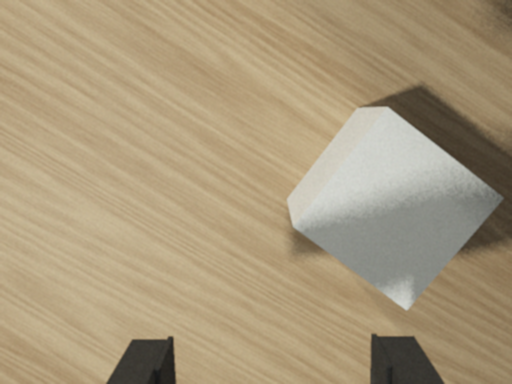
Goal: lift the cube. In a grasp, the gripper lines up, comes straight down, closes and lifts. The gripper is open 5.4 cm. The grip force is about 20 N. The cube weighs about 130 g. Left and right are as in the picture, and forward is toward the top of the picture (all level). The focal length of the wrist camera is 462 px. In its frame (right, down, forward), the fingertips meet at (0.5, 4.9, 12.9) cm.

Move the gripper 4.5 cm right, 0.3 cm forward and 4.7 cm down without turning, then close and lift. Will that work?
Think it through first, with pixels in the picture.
Open fingertips: (319, 296) and (464, 294)
Their height above the table: 5.0 cm
Way in: clear.
The fingers overlap it by 0.3 cm from their tips.
They meet a corner or a slope.
That's too steep for friction to hold.
Answer: No

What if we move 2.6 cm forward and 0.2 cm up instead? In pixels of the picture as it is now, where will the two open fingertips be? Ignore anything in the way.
(171, 283) and (375, 280)

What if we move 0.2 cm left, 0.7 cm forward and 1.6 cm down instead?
(179, 323) and (354, 320)

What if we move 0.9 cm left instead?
(143, 369) and (336, 367)

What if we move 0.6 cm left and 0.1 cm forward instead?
(153, 367) and (346, 365)
